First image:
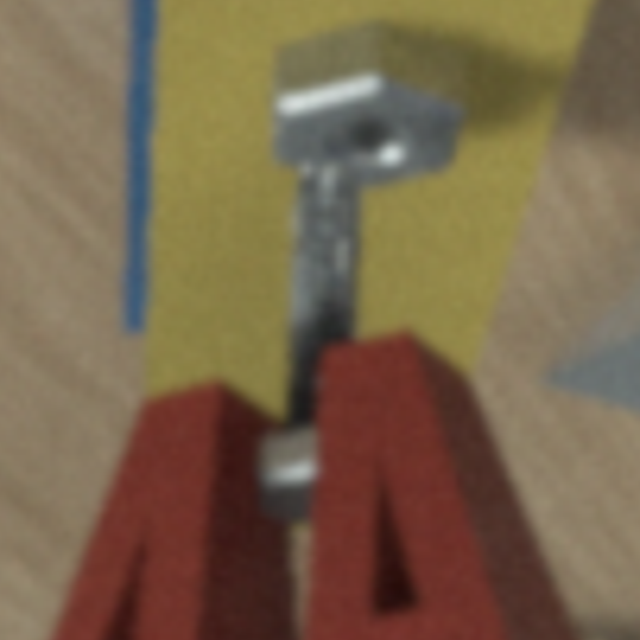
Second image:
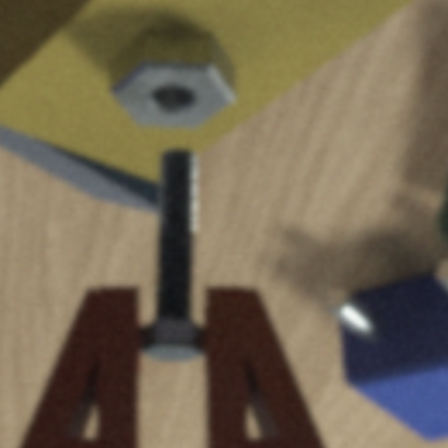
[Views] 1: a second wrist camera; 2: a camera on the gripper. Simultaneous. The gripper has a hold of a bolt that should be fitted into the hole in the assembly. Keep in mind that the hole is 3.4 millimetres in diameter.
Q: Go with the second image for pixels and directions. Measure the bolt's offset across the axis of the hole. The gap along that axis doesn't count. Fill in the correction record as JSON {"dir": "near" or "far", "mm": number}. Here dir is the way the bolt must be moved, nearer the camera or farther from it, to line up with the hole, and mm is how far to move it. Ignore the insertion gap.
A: {"dir": "near", "mm": 2.7}

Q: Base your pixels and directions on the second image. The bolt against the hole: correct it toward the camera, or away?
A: toward the camera

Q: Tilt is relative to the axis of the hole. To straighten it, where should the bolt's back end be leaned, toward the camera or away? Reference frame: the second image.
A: It should be leaned toward the camera.

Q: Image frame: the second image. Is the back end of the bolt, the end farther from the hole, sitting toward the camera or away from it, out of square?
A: Away from it
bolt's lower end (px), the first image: (329, 183)
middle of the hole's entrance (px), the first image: (367, 142)
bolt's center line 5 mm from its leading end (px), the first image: (325, 275)
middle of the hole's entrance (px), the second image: (172, 99)
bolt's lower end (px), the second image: (178, 155)
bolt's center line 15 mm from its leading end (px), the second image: (172, 338)
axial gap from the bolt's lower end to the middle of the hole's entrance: 3.4 mm
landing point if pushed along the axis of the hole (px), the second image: (178, 118)
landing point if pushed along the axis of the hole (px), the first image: (328, 118)

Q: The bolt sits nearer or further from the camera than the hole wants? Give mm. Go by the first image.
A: Nearer, 2.1 mm.

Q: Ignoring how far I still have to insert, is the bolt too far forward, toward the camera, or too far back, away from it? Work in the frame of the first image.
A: It's too far forward.
